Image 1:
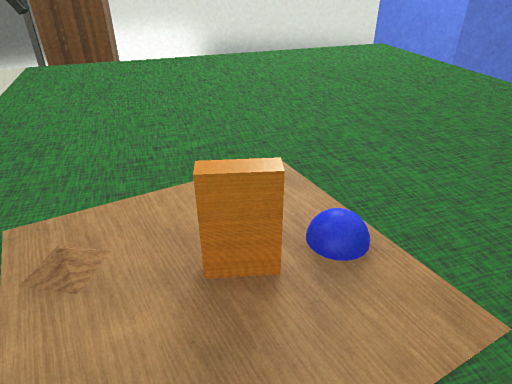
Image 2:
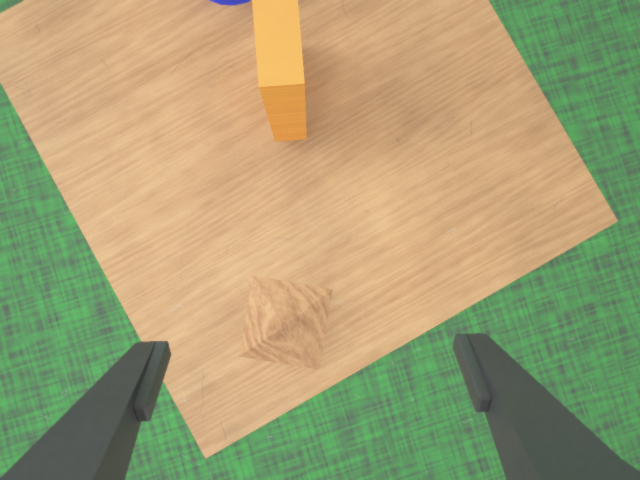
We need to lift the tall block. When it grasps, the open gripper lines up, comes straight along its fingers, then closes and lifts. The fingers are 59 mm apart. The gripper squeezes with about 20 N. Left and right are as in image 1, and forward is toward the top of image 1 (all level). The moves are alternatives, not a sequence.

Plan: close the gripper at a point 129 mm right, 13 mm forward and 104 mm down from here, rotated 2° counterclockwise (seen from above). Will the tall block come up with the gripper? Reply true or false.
true

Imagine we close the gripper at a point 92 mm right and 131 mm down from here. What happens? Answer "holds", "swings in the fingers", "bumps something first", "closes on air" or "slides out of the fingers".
holds

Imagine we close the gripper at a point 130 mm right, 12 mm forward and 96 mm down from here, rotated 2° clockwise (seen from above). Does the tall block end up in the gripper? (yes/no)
yes

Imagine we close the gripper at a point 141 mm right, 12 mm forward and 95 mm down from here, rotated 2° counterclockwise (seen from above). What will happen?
It's held firmly, and lifts cleanly.

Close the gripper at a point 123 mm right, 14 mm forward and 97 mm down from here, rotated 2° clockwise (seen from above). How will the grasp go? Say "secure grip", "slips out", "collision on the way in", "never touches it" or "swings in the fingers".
secure grip

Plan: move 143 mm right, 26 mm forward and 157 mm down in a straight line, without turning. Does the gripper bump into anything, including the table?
Yes.
